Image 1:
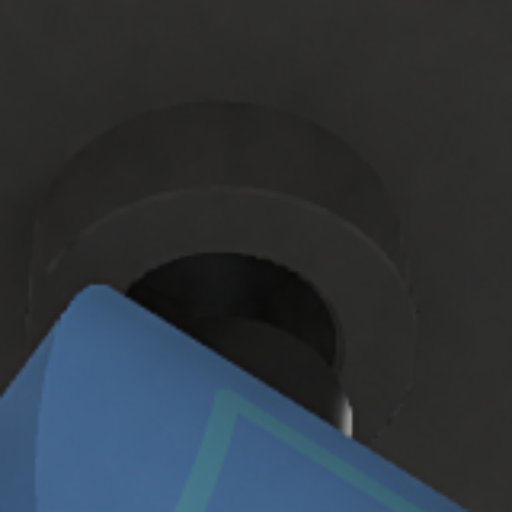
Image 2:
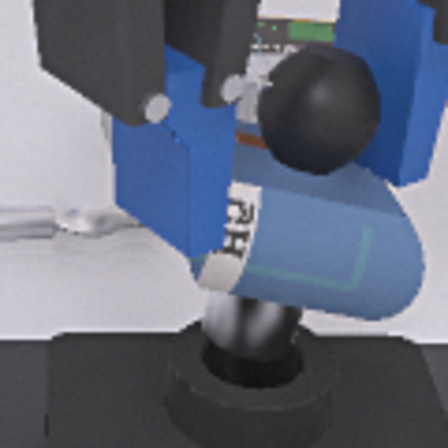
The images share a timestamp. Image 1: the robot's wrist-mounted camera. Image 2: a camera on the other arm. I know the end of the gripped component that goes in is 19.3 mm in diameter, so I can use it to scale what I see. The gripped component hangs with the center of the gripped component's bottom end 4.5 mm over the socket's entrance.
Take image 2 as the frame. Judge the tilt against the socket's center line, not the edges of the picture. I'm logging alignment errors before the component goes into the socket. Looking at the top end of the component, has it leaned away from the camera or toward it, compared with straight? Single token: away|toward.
away
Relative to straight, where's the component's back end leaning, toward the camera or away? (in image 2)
It's leaning away from the camera.
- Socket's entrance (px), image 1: (221, 350)
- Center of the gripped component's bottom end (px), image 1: (243, 399)
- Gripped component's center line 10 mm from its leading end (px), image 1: (219, 488)
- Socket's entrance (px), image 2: (253, 357)
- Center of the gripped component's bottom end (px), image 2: (245, 338)
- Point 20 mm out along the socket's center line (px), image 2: (263, 275)
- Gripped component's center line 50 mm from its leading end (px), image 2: (318, 108)
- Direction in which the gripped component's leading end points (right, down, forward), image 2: [-0.25, 0.86, 0.45]
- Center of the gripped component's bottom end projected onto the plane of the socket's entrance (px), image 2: (243, 356)
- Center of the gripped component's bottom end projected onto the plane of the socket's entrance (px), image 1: (241, 361)
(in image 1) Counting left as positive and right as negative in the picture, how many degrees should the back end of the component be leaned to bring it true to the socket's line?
-14°
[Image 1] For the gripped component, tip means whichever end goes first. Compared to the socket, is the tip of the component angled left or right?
Right.
